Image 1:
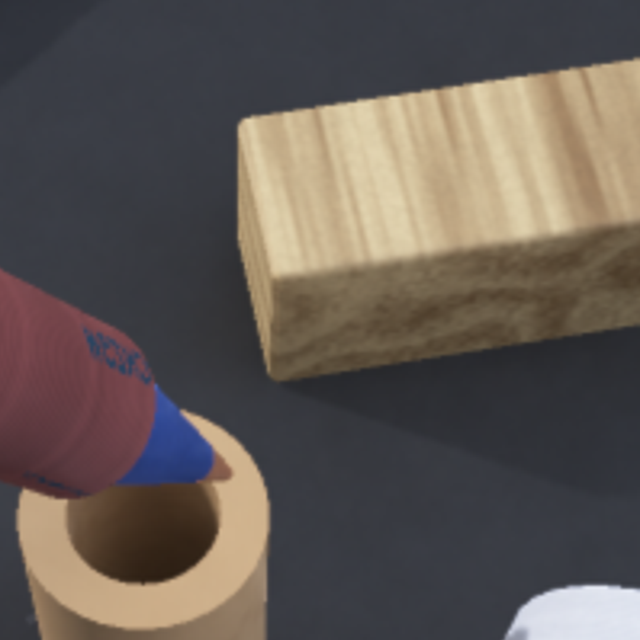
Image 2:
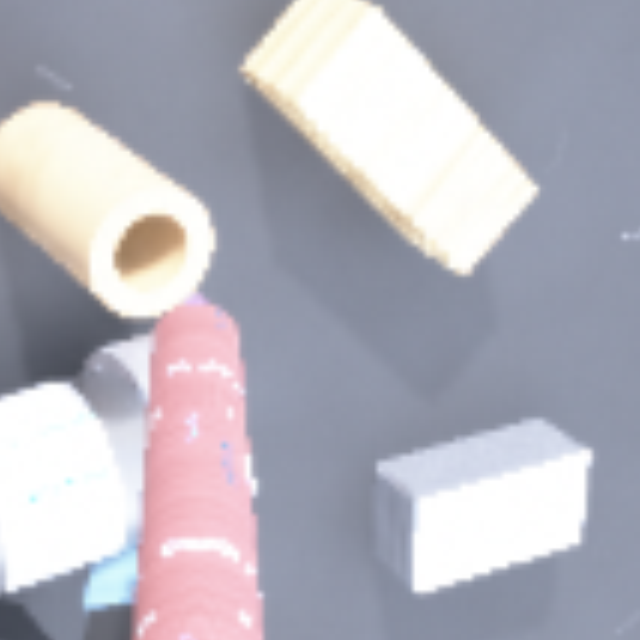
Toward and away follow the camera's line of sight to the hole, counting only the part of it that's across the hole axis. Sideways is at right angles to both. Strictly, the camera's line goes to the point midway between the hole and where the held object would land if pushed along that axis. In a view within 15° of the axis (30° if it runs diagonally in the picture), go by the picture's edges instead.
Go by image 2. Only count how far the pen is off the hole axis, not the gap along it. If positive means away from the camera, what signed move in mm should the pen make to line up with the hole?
-5.7 mm
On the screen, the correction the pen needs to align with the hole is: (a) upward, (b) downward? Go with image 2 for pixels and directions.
(a) upward
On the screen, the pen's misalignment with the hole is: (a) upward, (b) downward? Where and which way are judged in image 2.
(b) downward
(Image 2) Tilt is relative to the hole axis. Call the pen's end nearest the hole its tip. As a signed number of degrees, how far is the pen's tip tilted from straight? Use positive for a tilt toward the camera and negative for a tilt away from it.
-27°
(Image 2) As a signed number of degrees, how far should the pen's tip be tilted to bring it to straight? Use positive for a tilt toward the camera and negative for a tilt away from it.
+27°
